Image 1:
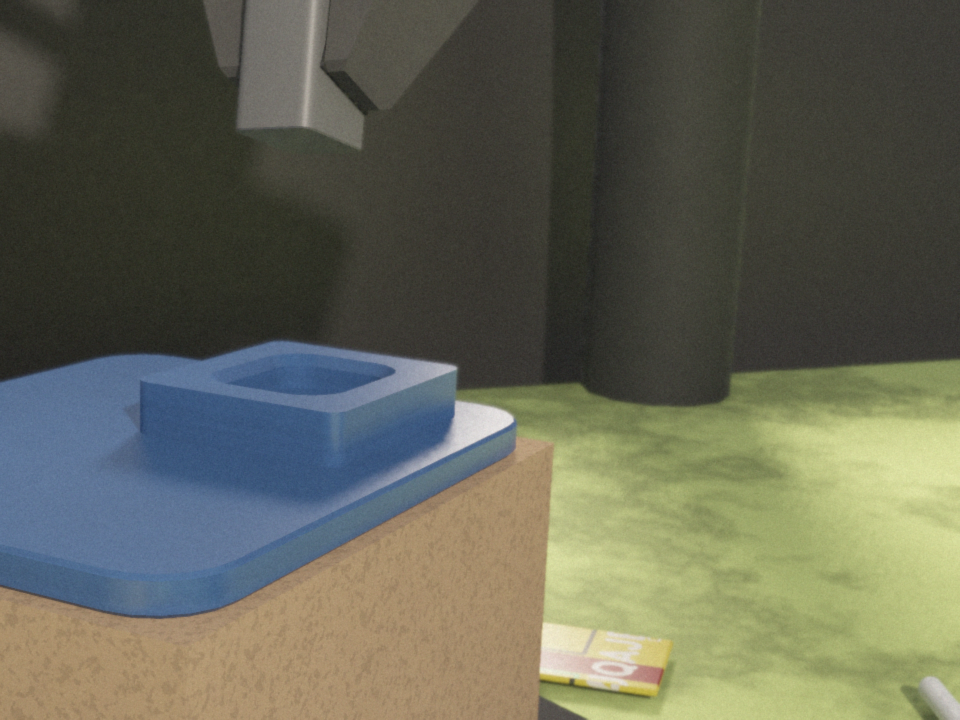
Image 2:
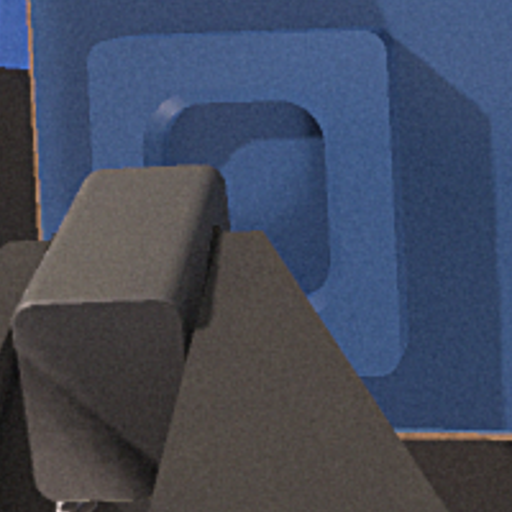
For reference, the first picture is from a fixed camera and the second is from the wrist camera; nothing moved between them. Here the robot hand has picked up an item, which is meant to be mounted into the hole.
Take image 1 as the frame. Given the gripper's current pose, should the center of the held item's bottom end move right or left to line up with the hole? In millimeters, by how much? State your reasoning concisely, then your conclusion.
Leading end at [299, 141], hole at [305, 373]
Gap along the axis ≈ 36.6 mm
Pushed straight in, it lands at [294, 374]
Its miss has a component of 10.9 px left
Scale that way ≈ 6.33 px/mm
Offset = 10.9 / 6.33 = 1.7 mm
Answer: 1.7 mm right
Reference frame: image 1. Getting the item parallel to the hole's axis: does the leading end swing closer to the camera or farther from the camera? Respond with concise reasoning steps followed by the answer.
If it were straight, the item would be seen about 86° from end-on
It's seen about 101° from end-on
Its back end leans 101 - 86 = 15° farther from the camera, so its leading end points closer to the camera
Answer: Farther
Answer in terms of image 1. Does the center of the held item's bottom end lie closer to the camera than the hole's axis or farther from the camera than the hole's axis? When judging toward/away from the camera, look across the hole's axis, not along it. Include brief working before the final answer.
Image 1: leading end at [299, 141], hole at [305, 373]
Image 2: leading end at [162, 253], hole at [241, 206]
Let g be the gap along the axis, d the offset away from image 1's camera, and s the offset to the right in image 1
s ≈ -1.7 mm
In image 1 it looks 35.5 mm out along the axis: 0.98 g + 0.21 d = 35.5
In image 2 it looks -1.1 mm across the axis (down is positive): 1.0 d - 0.06 s = -1.1
Solving: g = 36.5 mm, d = -1.2 mm
Answer: Closer
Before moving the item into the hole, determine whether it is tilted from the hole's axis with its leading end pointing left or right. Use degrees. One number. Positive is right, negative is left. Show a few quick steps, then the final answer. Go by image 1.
Leading end at [299, 141]
20 mm back along its center line: [309, 13]
If it were straight, that would be at [302, 8]
The difference has a component of 6.4 px right
At about 6.6 px/mm, that's 6.4 / 6.6 = 1.0 mm
Its back end leans asin(1.0 / 20) = 3° that way, so its leading end points left
Answer: -3
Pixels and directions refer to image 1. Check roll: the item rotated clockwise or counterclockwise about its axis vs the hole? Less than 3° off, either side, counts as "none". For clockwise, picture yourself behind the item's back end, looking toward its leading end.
none
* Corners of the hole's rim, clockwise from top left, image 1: [207, 377], [292, 353], [396, 368], [319, 395]
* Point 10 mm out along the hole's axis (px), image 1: [306, 311]
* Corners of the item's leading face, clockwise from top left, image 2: [80, 169], [224, 162], [241, 335], [102, 340]
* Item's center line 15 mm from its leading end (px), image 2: [133, 330]
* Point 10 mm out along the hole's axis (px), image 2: [221, 221]
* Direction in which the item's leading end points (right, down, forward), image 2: [0.07, -0.26, 0.96]
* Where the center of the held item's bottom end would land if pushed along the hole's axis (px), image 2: [247, 189]
